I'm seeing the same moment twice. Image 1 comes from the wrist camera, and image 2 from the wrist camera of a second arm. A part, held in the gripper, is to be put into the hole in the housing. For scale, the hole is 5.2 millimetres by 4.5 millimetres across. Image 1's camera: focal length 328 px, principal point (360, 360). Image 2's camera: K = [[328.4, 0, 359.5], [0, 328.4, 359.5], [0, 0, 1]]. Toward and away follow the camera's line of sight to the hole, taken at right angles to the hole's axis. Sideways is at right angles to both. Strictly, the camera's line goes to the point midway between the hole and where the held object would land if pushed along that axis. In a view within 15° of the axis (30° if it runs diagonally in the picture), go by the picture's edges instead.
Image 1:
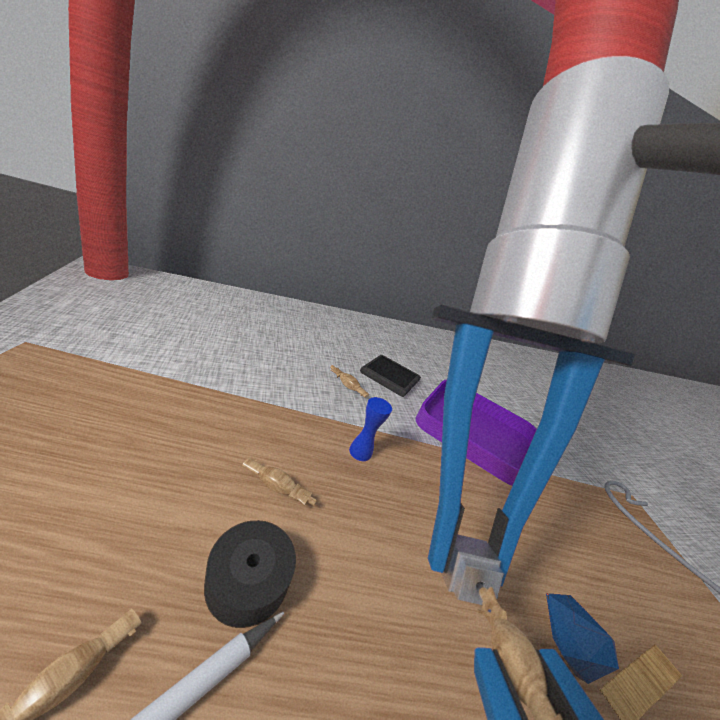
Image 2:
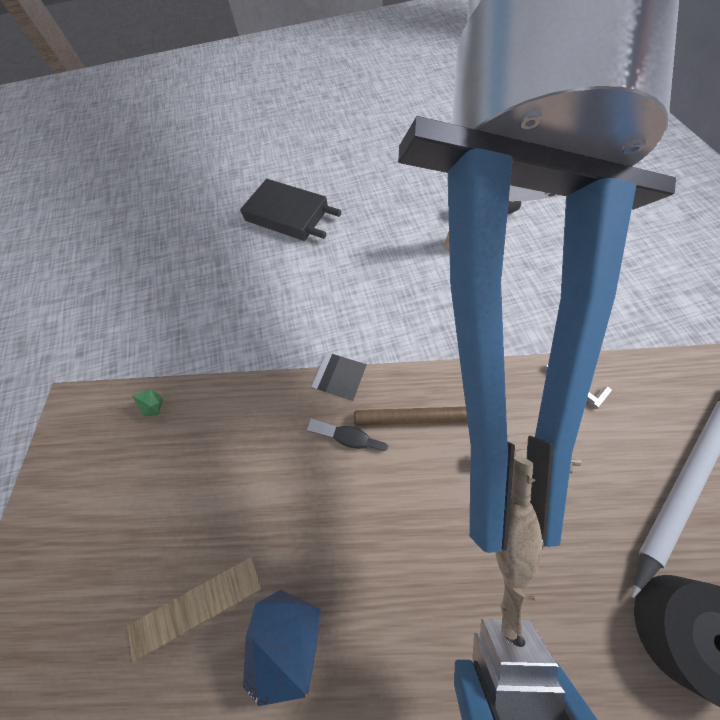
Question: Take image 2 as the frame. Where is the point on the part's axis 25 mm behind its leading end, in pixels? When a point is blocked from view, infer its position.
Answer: (515, 558)
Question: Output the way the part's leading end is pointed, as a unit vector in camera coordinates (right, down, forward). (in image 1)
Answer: [0.01, -0.04, 1.00]
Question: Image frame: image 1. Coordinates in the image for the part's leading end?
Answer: (483, 591)
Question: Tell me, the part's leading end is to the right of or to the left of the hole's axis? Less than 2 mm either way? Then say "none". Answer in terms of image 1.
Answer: none
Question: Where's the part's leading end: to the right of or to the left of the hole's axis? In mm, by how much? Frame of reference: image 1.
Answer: 0.1 mm right
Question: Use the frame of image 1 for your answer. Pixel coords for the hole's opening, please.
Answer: (480, 587)
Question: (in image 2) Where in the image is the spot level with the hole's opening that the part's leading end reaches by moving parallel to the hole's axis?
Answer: (509, 635)
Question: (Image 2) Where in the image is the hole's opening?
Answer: (516, 639)
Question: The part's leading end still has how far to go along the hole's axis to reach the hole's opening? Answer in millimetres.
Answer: 0.2 mm
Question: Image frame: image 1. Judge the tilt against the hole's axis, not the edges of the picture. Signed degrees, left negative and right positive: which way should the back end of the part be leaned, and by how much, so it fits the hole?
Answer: +2°
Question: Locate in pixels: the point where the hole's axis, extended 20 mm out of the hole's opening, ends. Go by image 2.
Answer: (521, 579)
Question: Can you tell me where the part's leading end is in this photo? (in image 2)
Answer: (509, 634)
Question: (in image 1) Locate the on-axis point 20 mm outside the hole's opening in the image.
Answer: (501, 625)
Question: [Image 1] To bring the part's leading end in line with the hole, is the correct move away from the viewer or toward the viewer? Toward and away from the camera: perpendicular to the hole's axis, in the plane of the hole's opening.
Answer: toward
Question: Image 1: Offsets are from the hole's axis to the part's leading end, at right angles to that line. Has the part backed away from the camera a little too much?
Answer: Yes
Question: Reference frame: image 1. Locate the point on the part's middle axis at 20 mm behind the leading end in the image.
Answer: (503, 632)
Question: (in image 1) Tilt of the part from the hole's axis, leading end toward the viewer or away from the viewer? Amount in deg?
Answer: 0 degrees
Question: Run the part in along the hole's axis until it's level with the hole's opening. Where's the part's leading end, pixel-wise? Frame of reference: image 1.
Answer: (483, 591)
